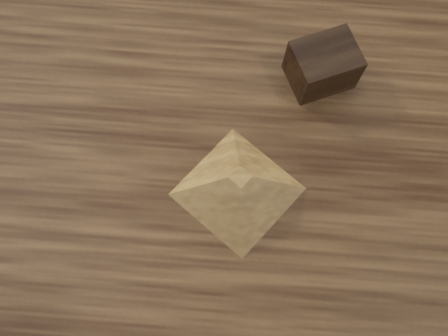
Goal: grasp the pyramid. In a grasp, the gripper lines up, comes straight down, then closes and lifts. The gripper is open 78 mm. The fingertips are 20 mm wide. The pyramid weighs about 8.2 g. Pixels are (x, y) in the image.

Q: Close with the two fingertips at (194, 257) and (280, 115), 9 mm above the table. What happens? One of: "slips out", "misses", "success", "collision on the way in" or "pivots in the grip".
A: slips out
